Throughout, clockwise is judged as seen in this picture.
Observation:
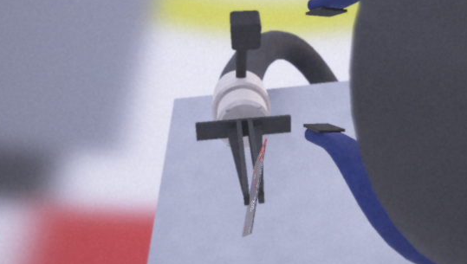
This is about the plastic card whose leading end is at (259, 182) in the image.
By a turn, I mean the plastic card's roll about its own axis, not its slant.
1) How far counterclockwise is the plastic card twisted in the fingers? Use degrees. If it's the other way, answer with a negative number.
-15
